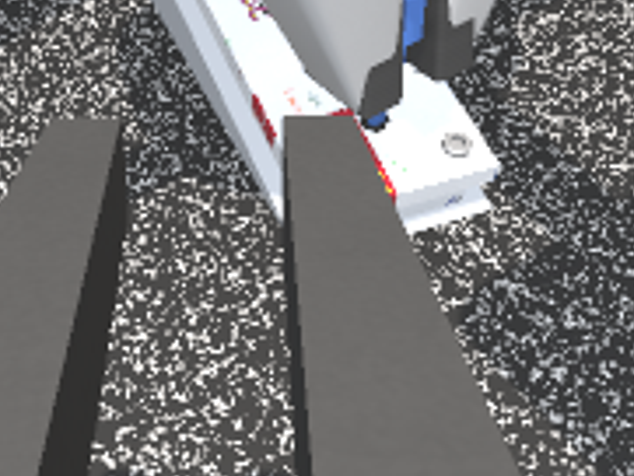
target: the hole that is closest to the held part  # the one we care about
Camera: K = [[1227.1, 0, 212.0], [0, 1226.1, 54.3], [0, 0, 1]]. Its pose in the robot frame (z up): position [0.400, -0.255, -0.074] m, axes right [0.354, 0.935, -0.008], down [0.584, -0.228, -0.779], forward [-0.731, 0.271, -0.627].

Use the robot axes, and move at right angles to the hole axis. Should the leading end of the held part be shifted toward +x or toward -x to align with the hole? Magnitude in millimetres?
0 mm

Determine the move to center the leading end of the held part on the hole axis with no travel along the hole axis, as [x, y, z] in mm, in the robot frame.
[-0.1, 0.1, 0.0]
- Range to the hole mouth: 21.6 cm

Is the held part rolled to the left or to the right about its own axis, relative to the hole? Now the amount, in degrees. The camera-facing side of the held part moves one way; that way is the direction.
Hard to tell from this view: somewhere between 12° left and 28° right. I'd look again from closer, or from another side.
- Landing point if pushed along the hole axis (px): (373, 122)

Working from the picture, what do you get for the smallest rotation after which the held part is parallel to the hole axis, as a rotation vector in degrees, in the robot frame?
[-2, 0, 0]

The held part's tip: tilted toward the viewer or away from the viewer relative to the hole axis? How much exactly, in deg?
Can't tell exactly from this view: probably between 7° toward and 40° away. I'd look again from closer, or from another side.

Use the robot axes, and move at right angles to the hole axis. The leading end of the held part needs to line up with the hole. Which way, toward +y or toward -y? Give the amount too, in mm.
0 mm
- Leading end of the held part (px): (373, 121)
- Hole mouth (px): (373, 121)
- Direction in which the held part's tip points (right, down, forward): [-0.02, 0.66, 0.75]
